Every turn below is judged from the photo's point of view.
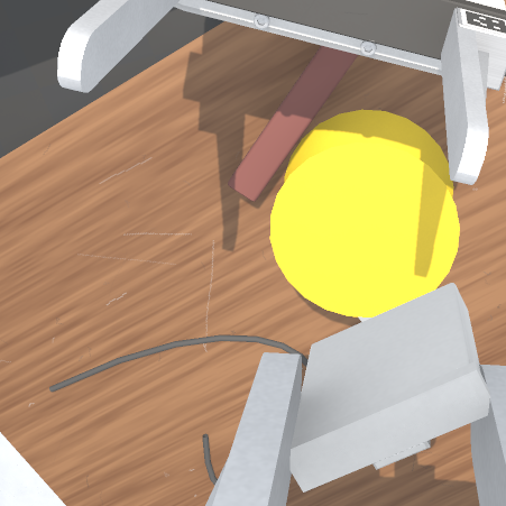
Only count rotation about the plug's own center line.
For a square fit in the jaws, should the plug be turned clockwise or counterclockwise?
clockwise

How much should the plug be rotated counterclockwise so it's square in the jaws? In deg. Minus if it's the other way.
-30
